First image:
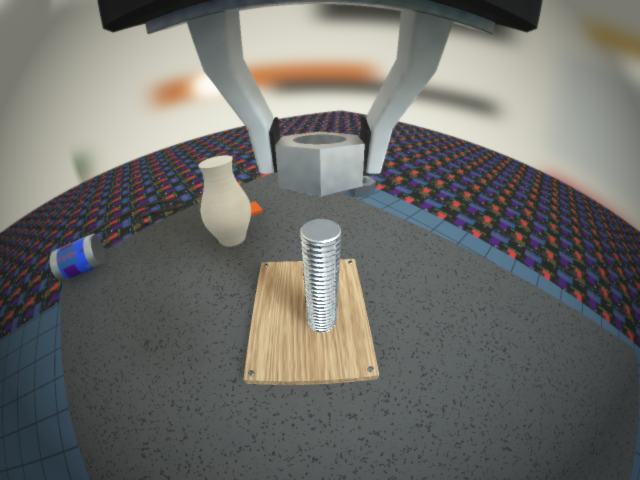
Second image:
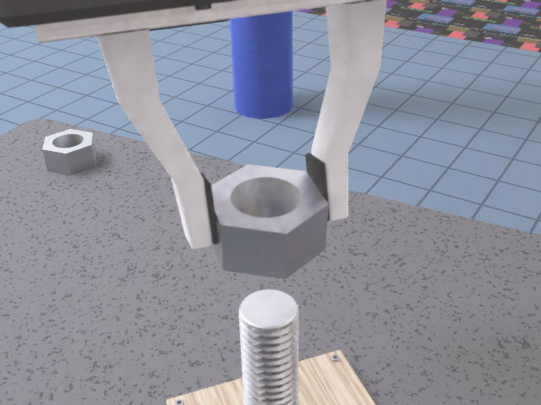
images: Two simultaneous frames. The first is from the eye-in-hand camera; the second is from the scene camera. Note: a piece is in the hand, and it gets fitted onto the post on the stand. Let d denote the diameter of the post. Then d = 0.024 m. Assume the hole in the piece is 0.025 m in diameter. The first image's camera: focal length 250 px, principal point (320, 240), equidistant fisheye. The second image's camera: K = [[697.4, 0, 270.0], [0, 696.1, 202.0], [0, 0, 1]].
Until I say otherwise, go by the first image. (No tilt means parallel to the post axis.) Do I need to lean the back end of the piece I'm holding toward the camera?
Yes.
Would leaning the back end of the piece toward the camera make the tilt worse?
No
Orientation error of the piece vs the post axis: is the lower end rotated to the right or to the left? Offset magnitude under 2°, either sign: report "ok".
ok
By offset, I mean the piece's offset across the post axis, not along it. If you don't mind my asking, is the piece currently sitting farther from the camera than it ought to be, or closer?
closer
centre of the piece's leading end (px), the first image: (320, 179)
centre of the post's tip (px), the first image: (320, 229)
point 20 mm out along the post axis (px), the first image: (320, 197)
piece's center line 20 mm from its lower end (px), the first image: (319, 139)
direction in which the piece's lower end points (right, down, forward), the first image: [0.02, 0.83, 0.56]
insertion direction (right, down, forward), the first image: [0.01, 0.80, 0.60]
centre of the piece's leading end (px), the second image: (265, 241)
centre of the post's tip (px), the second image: (268, 307)
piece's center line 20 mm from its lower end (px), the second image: (265, 197)
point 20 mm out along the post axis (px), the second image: (267, 266)
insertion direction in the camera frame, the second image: [0.02, 0.84, 0.54]
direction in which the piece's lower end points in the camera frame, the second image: [-0.01, 0.81, 0.58]
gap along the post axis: 31.1 mm
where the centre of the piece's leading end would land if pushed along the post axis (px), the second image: (267, 305)
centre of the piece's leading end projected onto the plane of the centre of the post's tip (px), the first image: (320, 230)
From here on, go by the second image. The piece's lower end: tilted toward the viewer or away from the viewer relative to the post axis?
away
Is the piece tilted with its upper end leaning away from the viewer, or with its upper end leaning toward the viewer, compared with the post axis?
toward
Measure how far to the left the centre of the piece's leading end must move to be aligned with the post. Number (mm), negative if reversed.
-0.3
